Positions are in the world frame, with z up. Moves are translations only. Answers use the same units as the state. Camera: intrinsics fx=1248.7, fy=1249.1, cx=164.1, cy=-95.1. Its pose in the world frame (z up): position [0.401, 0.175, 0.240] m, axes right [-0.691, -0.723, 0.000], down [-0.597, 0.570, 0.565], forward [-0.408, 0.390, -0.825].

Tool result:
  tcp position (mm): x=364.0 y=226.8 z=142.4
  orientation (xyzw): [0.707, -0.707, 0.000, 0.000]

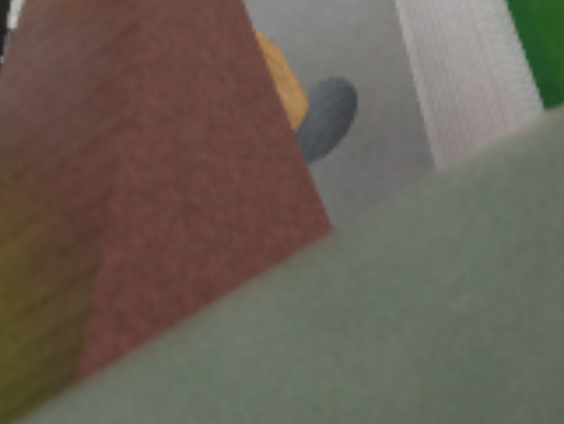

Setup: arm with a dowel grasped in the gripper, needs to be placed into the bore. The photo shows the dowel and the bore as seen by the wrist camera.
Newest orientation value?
[0.707, -0.707, 0.000, 0.000]
